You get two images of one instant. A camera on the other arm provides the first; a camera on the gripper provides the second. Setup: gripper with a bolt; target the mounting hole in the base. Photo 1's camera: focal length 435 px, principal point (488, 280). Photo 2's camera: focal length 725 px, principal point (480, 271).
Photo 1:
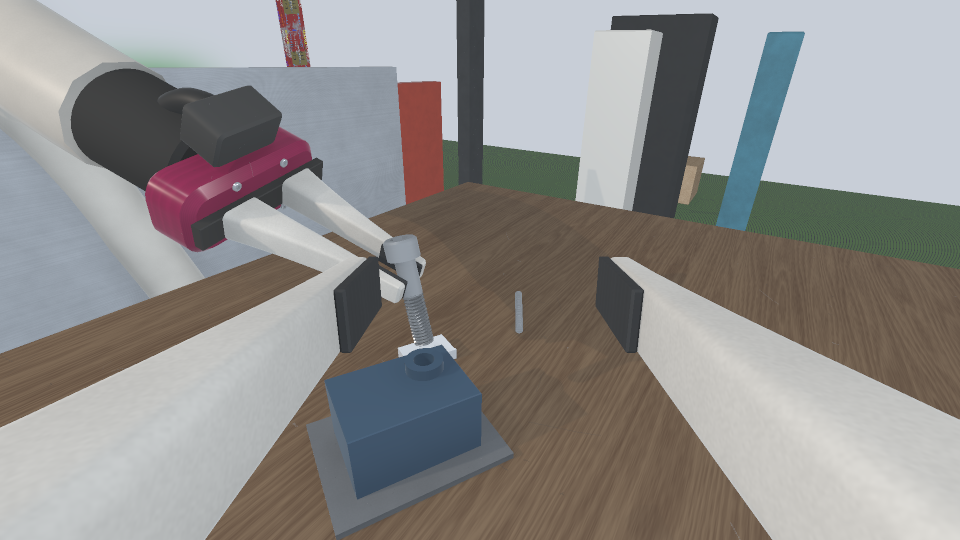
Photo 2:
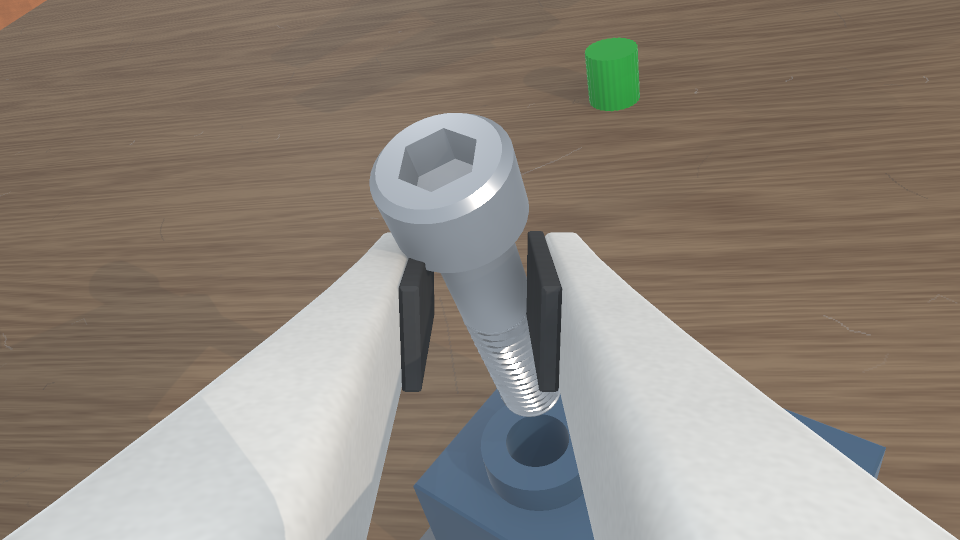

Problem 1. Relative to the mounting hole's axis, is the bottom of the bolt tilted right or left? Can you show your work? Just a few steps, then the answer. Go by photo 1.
Bottom at (424, 341)
50 mm back along its center line: (404, 261)
If it were straight, that would be at (419, 265)
The difference has a component of 14.8 px left
At about 1.86 px/mm, that's 14.8 / 1.86 = 8.0 mm
Its back end leans asin(8.0 / 50) = 9° that way, so its bottom points right
So: right
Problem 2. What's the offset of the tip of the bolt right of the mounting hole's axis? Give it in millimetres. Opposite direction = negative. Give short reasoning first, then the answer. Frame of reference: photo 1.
Bottom at (424, 341), mounting hole at (423, 359)
Gap along the axis ≈ 13.8 mm
Pushed straight in, it lands at (425, 360)
Its miss has a component of 1.4 px right
Scale that way ≈ 1.67 px/mm
Offset = 1.4 / 1.67 = 0.8 mm
So: +0.8
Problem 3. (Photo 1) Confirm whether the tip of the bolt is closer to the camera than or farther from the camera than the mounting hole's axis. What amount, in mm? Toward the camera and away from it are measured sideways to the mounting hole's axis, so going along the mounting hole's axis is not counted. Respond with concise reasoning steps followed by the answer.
Photo 1: bottom at (424, 341), mounting hole at (423, 359)
Photo 2: bottom at (531, 389), mounting hole at (537, 439)
Let g be the gap along the axis, d the offset away from photo 1's camera, and s the offset to the right in photo 1
s ≈ 0.8 mm
In photo 1 it looks 10.1 mm out along the axis: 0.8 g + 0.6 d = 10.1
In photo 2 it looks 0.9 mm across the axis (right is positive): -0.9 d - 0.43 s = 0.9
Solving: g = 13.7 mm, d = -1.4 mm
So: 1.4 mm closer
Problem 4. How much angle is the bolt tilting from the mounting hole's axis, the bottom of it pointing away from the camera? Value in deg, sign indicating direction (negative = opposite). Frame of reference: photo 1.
-10
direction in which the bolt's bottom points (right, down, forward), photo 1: [0.17, 0.93, 0.31]
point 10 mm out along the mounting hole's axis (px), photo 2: (530, 408)
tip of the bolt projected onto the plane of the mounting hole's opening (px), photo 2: (540, 433)
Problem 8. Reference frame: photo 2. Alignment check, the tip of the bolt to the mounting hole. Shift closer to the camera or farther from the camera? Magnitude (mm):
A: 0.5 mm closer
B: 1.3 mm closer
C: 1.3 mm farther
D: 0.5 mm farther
B
